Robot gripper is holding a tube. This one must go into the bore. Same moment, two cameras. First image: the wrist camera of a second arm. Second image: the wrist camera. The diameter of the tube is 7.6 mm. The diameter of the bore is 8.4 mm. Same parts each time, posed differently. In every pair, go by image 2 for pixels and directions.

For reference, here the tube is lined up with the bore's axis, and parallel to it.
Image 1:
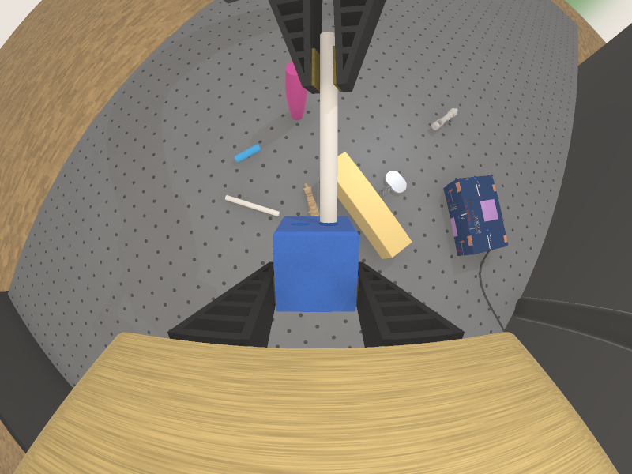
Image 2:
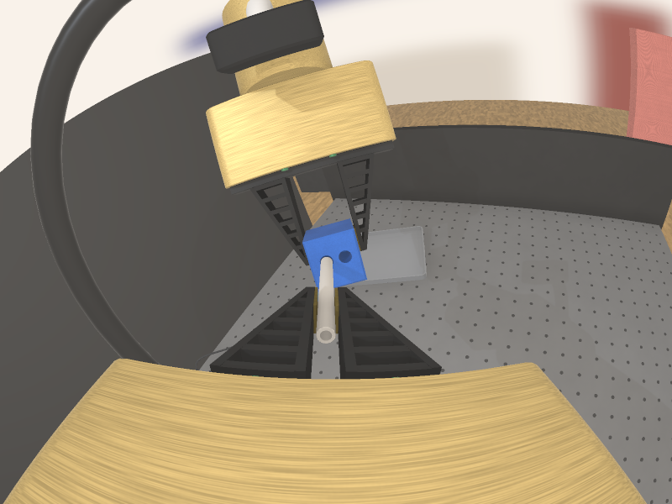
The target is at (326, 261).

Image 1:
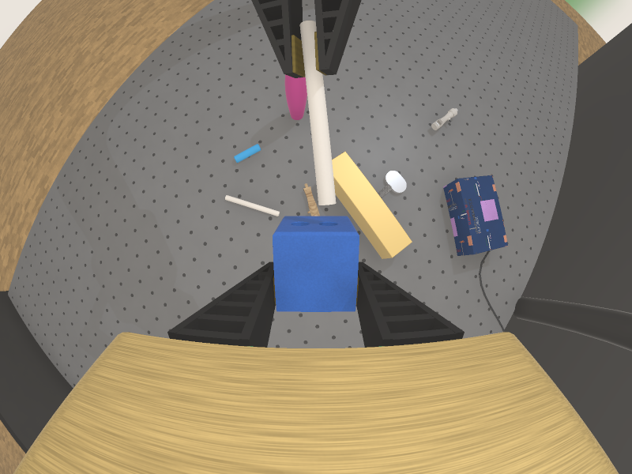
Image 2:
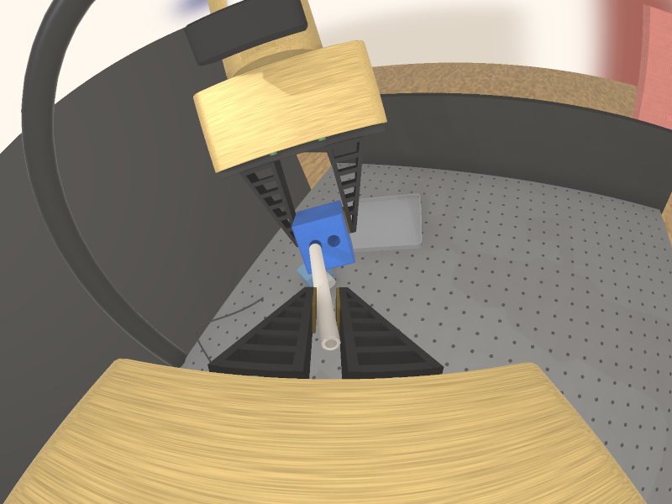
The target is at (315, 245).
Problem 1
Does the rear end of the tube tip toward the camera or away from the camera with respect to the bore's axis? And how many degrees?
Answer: Away, 1°

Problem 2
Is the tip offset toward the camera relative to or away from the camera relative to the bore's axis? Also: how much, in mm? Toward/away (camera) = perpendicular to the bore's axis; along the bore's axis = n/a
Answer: Toward, 1.8 mm

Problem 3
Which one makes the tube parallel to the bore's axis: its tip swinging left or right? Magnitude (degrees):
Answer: Right, 6°
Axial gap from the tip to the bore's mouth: 9.0 mm

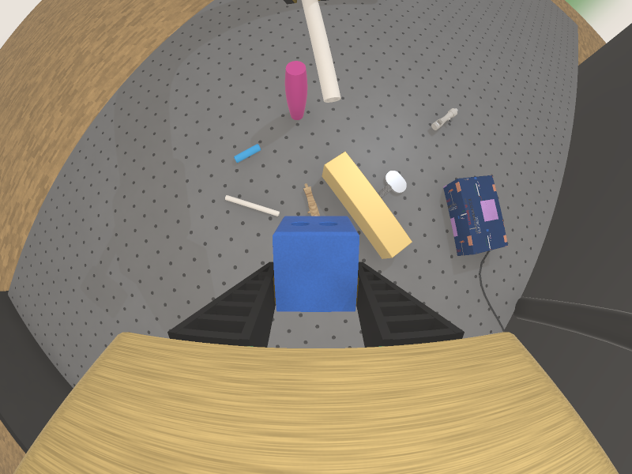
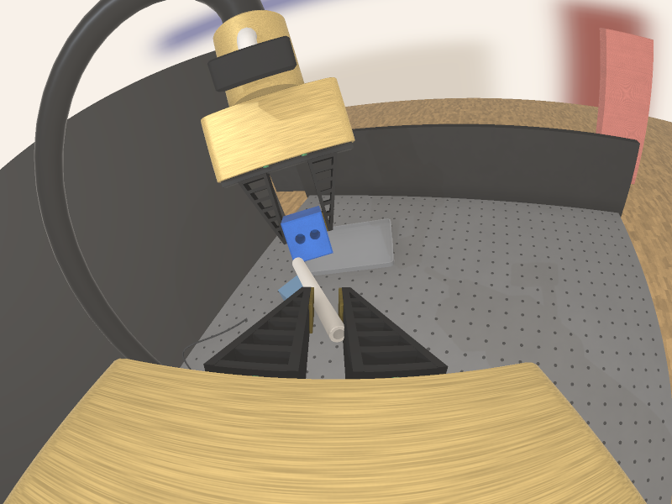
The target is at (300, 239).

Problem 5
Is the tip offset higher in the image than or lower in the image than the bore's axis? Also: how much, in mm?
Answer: Lower, 1.4 mm

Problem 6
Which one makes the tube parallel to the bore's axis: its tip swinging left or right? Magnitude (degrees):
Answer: Right, 11°
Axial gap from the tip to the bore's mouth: 55.2 mm

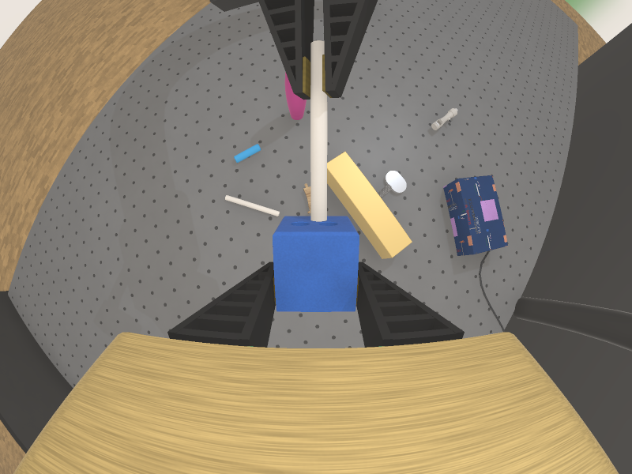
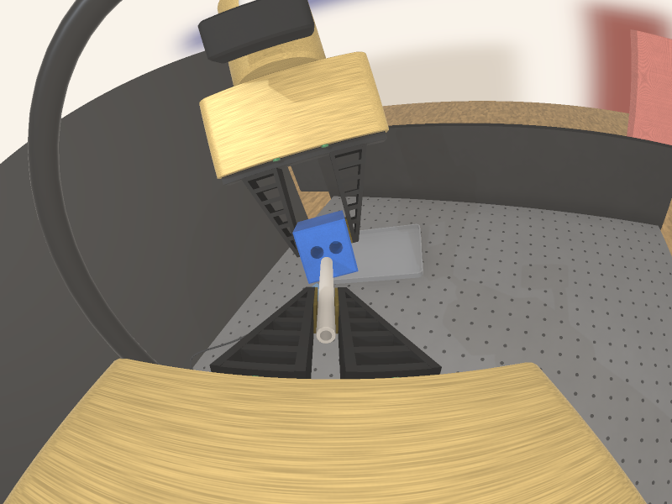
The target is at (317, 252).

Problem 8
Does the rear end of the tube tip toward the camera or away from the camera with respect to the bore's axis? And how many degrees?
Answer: 0°

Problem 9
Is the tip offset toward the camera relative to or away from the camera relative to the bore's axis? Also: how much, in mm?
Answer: Away, 6.2 mm

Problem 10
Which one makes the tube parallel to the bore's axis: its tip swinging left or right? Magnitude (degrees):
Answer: 0°
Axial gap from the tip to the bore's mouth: 0.1 mm
